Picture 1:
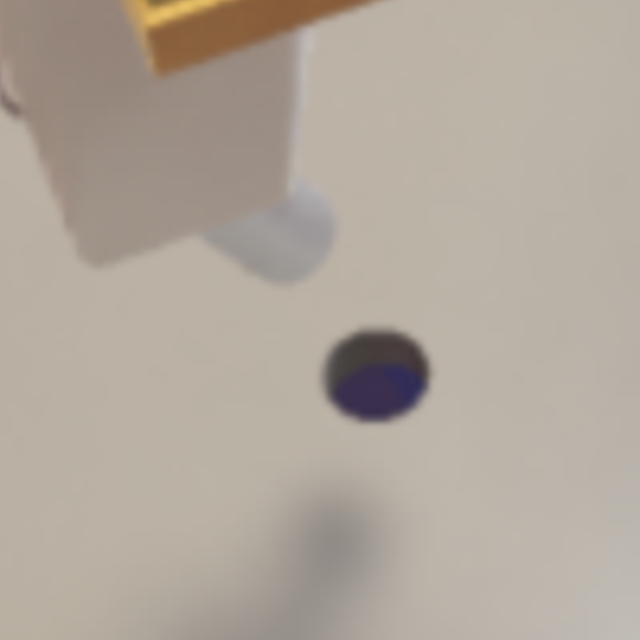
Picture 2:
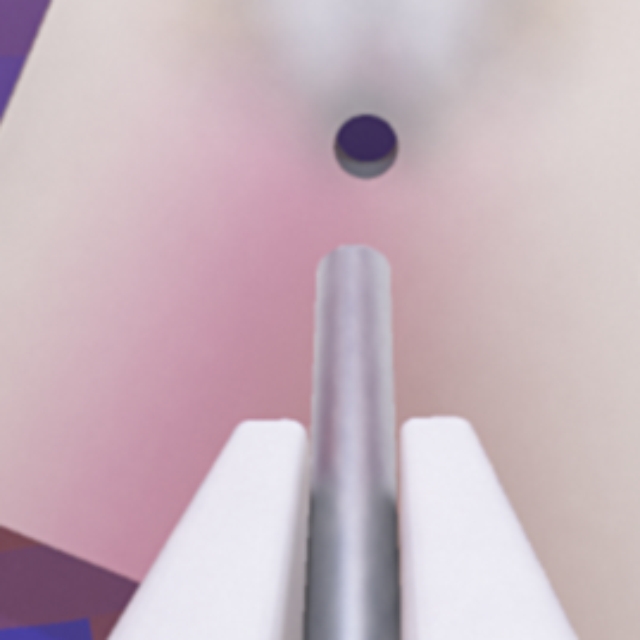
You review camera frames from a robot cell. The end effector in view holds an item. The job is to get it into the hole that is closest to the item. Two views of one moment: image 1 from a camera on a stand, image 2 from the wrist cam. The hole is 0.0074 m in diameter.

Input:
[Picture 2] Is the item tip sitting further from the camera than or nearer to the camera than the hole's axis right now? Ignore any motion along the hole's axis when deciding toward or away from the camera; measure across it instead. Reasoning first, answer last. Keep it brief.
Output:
Picture 2: leading end at (353, 264), hole at (366, 146)
Picture 1: leading end at (294, 237), hole at (376, 375)
Let g be the gap along the axis, d the offset away from picture 2's camera, and s the offset to the right in picture 2
s ≈ -0.5 mm
In picture 2 it looks 10.4 mm out along the axis: 0.37 g + 0.93 d + 0.01 s = 10.4
In picture 1 it looks 9.6 mm out along the axis: 0.51 g - 0.12 d - 0.85 s = 9.6
Solving: g = 18.9 mm, d = 3.7 mm
So: further
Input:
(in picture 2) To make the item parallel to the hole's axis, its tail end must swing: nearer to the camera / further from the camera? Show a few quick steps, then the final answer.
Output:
Leading end at (353, 264)
20 mm back along its center line: (352, 492)
If it were straight, that would be at (344, 399)
The difference has a component of 108.5 px further from the camera
At about 13.07 px/mm, that's 108.5 / 13.07 = 8.3 mm
Its tail end leans asin(8.3 / 20) = 25° that way, so its leading end points nearer to the camera
So: nearer
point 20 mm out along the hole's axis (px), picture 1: (349, 219)
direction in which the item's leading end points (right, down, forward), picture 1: [0.38, 0.21, 0.90]
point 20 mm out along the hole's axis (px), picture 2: (361, 231)
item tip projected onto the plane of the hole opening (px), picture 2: (359, 179)
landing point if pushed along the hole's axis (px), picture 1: (320, 384)
